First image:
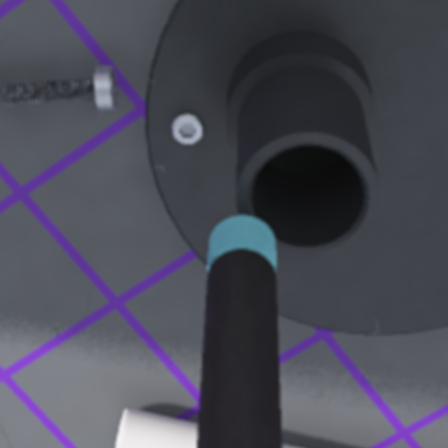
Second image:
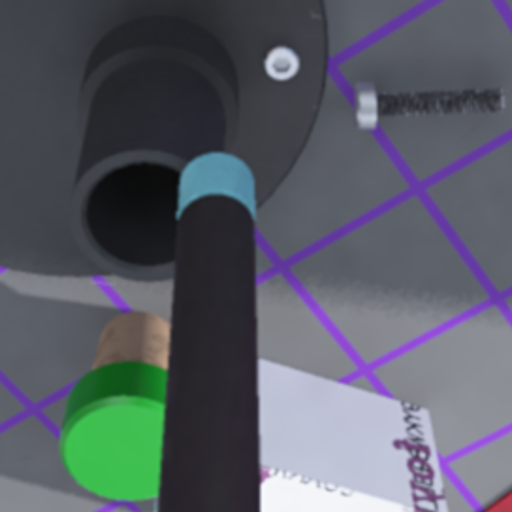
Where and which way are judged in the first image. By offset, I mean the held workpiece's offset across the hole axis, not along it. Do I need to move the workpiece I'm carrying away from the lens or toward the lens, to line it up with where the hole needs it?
I need to move it toward the lens.
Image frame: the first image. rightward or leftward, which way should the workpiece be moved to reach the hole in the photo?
rightward
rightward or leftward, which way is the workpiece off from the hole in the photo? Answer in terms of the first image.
leftward
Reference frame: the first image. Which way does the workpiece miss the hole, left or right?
left
